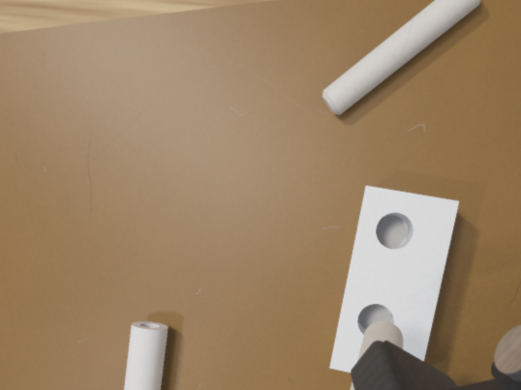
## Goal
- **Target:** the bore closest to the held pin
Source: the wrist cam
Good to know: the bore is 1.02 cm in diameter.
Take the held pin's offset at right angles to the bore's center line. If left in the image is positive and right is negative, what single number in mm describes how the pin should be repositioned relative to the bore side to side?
+0.6 mm
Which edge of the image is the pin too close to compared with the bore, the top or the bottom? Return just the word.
top
